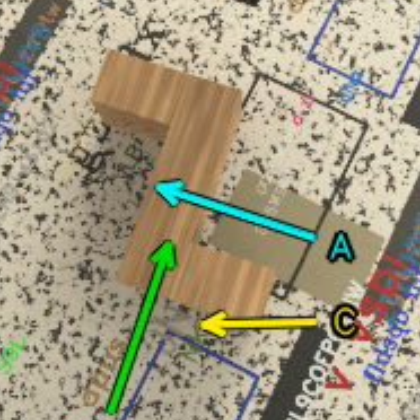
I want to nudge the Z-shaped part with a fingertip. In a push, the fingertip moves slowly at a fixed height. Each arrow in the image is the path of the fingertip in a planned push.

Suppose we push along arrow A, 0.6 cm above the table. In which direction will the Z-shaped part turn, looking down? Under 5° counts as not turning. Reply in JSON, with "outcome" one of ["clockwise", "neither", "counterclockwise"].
{"outcome": "neither"}
